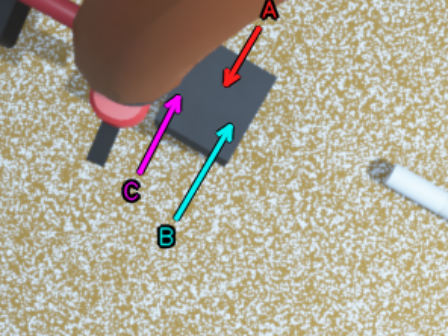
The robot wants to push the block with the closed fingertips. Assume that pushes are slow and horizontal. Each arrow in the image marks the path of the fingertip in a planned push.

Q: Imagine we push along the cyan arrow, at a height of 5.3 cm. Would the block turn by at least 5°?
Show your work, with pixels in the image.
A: The push goes from (176, 218) to (230, 126).
In the image, it goes mostly up.
The center of mass is at (214, 102). Projected to the push's height, it's at (215, 98).
The push's line passes right of the center of mass.
Pushing up, right of the center of mass, turns it counterclockwise.
Answer: Yes.
